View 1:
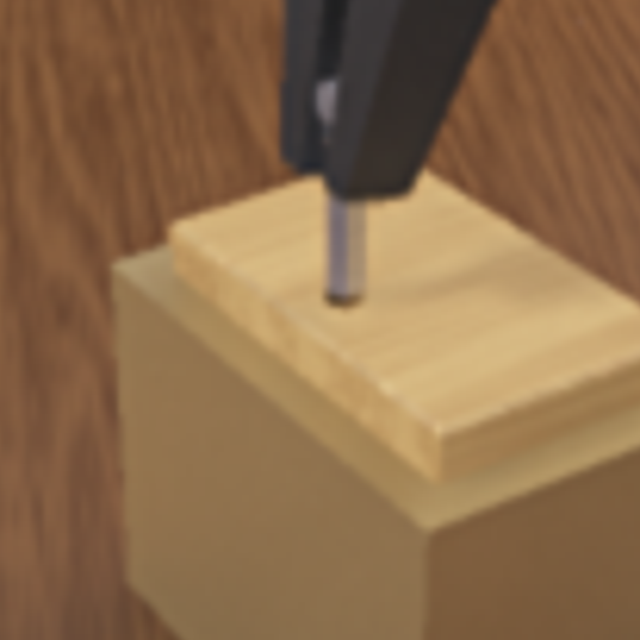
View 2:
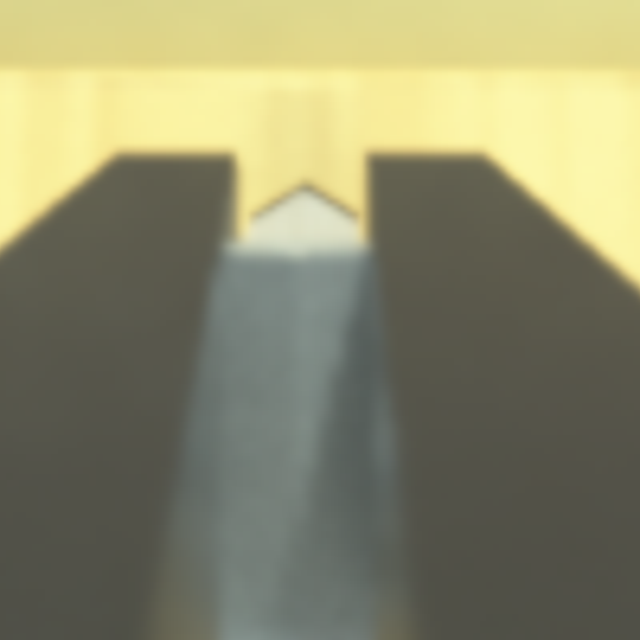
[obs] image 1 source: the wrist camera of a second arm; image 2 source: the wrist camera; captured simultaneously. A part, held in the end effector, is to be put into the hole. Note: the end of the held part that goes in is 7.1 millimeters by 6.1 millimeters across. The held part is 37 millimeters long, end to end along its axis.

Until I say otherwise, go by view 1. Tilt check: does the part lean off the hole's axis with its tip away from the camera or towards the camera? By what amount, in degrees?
0°
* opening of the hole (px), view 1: [344, 298]
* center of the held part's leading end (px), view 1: [344, 287]
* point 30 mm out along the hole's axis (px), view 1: [346, 132]
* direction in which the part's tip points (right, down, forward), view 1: [0.07, 0.85, 0.53]
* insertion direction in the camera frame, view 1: [0.07, 0.85, 0.53]
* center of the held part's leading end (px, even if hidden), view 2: [304, 252]
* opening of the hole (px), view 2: [305, 247]
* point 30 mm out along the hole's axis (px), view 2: [300, 315]
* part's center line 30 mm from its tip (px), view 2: [299, 323]
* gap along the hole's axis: 2.0 mm
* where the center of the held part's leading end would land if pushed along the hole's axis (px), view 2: [304, 248]
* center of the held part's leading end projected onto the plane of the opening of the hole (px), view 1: [344, 298]
